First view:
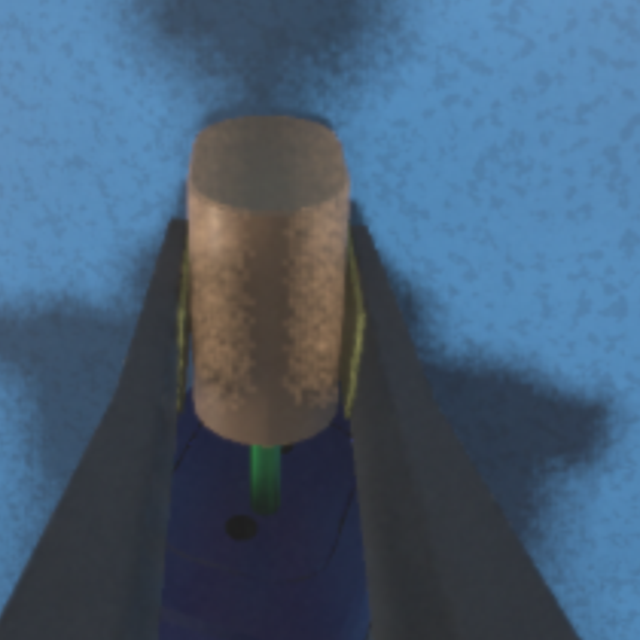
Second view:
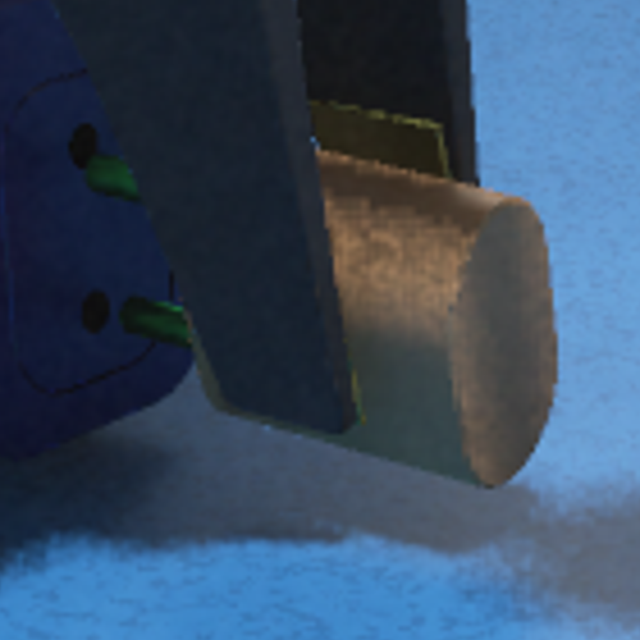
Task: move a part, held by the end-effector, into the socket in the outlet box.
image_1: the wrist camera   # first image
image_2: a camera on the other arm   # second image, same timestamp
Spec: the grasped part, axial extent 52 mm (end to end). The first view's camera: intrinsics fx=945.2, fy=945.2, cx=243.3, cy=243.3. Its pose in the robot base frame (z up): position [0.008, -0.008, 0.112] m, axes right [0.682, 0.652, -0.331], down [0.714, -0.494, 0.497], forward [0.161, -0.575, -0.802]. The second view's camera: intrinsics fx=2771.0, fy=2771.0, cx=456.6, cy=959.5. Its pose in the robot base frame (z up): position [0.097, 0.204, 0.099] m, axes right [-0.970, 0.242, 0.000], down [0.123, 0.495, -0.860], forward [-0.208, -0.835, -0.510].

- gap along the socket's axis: 3.0 mm
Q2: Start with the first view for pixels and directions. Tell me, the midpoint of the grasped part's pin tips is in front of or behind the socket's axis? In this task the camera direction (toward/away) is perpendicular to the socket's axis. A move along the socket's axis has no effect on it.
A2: behind
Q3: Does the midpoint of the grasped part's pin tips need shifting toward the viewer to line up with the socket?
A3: yes
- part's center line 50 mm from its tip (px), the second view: (489, 343)
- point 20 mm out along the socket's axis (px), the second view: (227, 259)
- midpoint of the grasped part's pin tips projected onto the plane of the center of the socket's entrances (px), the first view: (263, 478)
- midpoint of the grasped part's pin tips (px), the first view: (264, 464)
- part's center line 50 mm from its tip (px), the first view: (267, 173)
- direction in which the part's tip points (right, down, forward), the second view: [-0.86, -0.32, 0.41]
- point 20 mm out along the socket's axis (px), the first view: (267, 387)
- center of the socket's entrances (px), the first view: (261, 483)
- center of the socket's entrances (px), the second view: (90, 230)
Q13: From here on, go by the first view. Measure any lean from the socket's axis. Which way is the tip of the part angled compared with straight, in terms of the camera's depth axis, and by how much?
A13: Toward the camera, 5°
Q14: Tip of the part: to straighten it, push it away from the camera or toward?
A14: Away
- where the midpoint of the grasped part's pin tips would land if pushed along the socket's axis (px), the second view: (90, 239)
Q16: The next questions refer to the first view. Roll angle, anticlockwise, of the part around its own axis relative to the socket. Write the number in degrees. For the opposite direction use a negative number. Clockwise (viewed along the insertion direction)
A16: 19
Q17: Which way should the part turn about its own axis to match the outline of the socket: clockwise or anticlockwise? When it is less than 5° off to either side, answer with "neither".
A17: clockwise
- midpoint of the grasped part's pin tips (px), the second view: (111, 243)
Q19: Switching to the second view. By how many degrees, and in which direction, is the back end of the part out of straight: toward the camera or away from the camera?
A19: 5°, away from the camera
